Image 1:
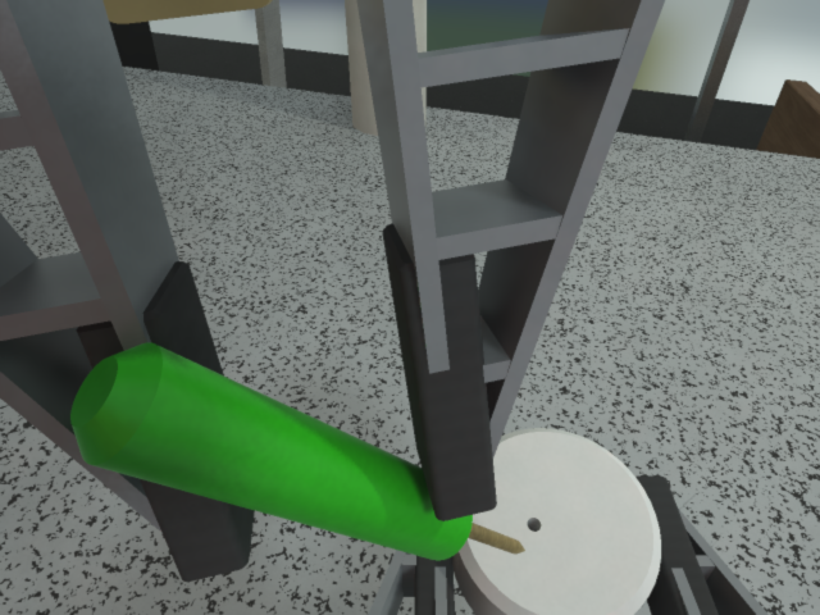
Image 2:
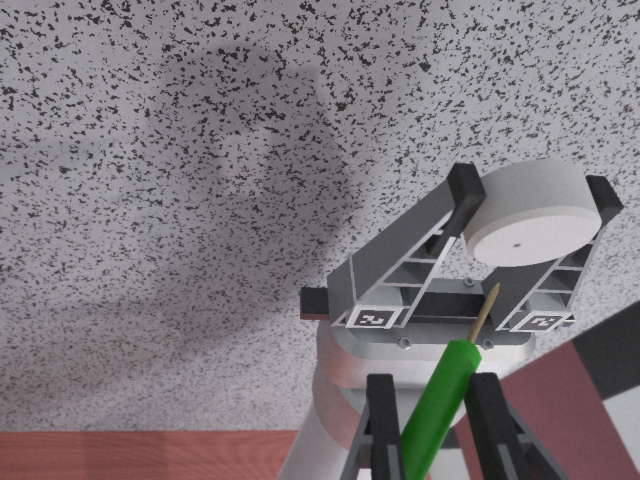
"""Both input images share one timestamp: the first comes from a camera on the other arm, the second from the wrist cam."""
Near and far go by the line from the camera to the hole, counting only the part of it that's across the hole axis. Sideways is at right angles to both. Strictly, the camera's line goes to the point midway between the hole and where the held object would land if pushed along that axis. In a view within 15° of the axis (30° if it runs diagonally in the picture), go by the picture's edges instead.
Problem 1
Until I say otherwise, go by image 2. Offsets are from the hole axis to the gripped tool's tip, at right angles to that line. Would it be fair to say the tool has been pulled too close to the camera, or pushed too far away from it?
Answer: pushed
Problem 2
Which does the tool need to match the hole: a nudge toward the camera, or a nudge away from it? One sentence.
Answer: It needs a nudge toward the camera.
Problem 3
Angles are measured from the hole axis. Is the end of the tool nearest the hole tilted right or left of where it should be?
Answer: right
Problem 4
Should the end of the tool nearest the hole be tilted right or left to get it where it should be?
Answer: left
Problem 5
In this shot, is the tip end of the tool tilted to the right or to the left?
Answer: It's tilted to the right.
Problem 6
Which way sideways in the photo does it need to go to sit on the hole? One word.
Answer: right
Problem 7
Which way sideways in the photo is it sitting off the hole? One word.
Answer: left
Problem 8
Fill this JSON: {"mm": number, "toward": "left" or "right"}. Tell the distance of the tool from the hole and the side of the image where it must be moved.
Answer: {"mm": 6.9, "toward": "right"}
